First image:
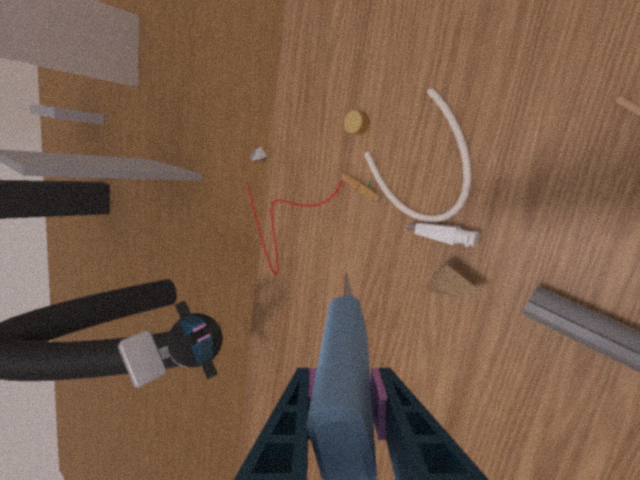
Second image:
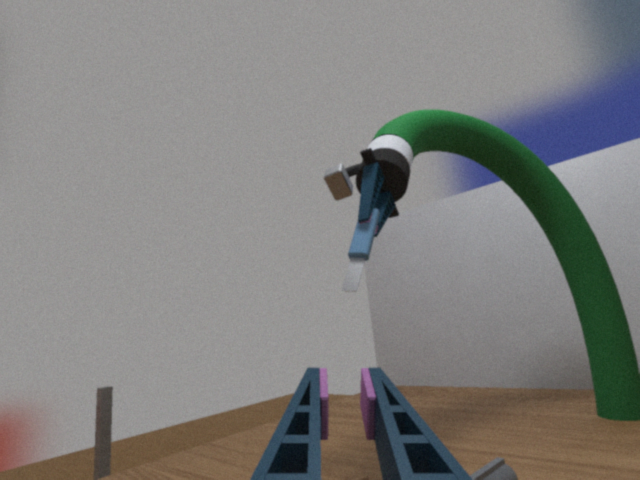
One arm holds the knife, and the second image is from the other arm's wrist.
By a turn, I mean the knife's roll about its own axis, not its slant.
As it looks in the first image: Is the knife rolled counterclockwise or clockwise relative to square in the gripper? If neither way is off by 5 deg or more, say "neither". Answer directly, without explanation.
Counterclockwise

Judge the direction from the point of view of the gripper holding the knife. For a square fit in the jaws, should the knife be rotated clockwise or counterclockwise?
Clockwise
